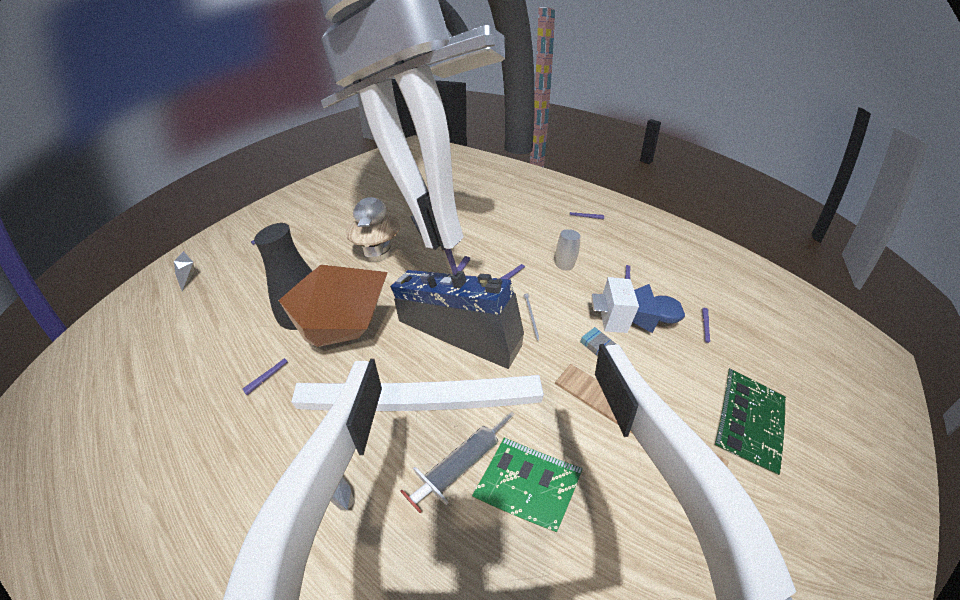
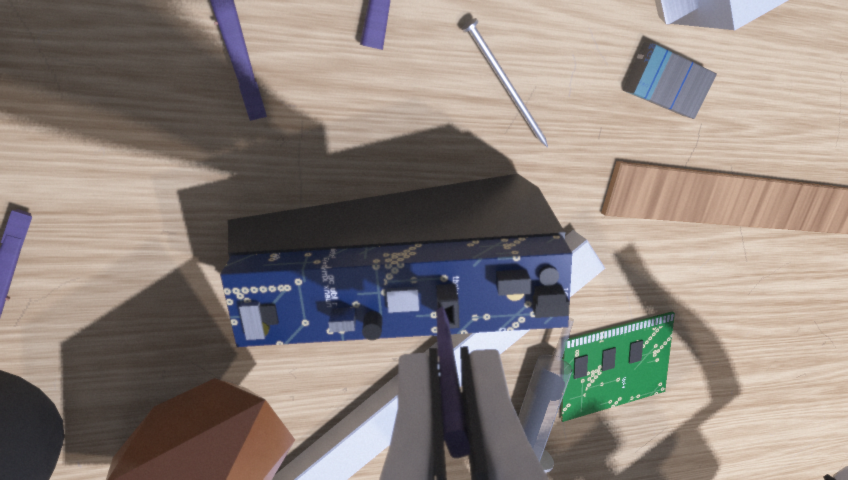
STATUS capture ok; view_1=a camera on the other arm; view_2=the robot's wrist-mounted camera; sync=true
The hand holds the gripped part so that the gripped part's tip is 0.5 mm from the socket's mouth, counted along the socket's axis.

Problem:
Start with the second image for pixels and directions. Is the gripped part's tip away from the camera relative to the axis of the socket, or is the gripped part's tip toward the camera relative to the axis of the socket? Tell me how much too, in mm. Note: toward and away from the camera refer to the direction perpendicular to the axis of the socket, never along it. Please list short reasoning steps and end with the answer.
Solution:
The second image: tip at (441, 314), socket at (448, 315)
The first image: tip at (455, 272), socket at (457, 274)
Let g be the gap along the axis, d the offset away from the second image's camera, and s the offset to the right in the second image
s ≈ -1.8 mm
In the second image it looks -0.3 mm out along the axis: 0.53 g + 0.85 d + 0.01 s = -0.3
In the first image it looks 1.2 mm out along the axis: 0.87 g - 0.38 d - 0.31 s = 1.2
Solving: g = 0.5 mm, d = -0.6 mm
=> 0.6 mm toward
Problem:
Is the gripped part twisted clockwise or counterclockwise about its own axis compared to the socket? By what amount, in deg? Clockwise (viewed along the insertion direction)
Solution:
15° counterclockwise
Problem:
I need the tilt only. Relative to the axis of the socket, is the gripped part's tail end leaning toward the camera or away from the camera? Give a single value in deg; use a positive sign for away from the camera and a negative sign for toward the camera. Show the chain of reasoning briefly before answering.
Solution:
If it were straight, the gripped part would be seen about 32° from end-on
It's seen about 33° from end-on
Its tail end leans 33 - 32 = 1° away from the camera, so its tip points toward the camera
=> +1
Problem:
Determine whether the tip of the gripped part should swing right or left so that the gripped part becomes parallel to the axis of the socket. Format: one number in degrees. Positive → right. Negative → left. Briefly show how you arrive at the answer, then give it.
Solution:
Tip at (441, 314)
30 mm back along its center line: (450, 390)
If it were straight, that would be at (448, 389)
The difference has a component of 2.0 px right
At about 4.66 px/mm, that's 2.0 / 4.66 = 0.4 mm
Its tail end leans asin(0.4 / 30) = 1° that way, so its tip points left
=> +1
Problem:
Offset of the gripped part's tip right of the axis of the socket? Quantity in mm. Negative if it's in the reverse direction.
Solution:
-1.8
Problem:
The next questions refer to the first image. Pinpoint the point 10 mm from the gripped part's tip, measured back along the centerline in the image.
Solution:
(451, 260)
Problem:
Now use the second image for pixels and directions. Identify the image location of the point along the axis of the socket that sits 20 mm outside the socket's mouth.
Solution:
(454, 361)
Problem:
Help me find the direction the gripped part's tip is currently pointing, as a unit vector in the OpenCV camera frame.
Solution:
[-0.04, -0.43, 0.90]
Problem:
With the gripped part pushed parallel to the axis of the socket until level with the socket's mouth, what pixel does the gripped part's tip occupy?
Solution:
(441, 313)
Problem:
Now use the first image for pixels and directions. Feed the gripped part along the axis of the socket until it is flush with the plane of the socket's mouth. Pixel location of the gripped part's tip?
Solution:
(455, 273)
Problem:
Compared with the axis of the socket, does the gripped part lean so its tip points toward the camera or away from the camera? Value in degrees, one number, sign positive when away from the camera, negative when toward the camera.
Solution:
+1
